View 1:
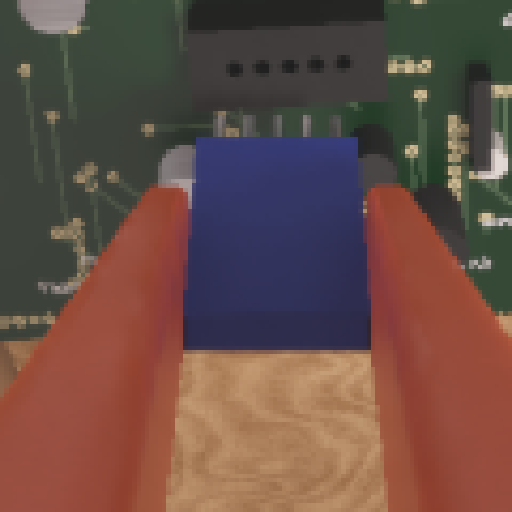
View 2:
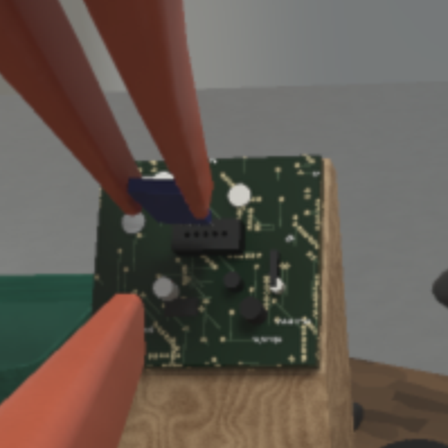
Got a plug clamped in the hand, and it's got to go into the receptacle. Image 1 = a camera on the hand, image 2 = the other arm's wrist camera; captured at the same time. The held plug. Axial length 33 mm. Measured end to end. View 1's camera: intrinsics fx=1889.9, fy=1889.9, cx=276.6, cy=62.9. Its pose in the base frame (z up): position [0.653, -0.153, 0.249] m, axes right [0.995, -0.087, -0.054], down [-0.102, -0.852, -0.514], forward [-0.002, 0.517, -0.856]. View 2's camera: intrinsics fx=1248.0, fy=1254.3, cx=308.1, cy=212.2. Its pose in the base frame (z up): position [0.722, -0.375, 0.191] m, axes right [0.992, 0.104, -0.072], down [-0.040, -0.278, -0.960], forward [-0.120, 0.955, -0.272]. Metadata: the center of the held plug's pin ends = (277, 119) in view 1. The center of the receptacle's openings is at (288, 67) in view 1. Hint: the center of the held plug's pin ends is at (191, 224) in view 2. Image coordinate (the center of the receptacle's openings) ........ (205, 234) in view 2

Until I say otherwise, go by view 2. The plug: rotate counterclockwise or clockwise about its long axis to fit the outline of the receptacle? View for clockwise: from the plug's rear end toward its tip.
Counterclockwise
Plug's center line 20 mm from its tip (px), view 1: (277, 238)
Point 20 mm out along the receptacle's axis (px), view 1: (290, 173)
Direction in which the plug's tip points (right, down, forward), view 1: [0.00, -0.45, 0.90]
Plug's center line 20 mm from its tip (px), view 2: (170, 201)
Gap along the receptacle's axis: 10.1 mm
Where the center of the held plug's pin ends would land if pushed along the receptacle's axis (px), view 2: (201, 234)
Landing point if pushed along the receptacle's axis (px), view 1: (277, 68)

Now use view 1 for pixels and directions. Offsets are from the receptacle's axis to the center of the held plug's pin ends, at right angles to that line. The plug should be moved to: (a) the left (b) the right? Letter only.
b

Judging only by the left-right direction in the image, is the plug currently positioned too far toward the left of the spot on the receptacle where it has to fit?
Yes
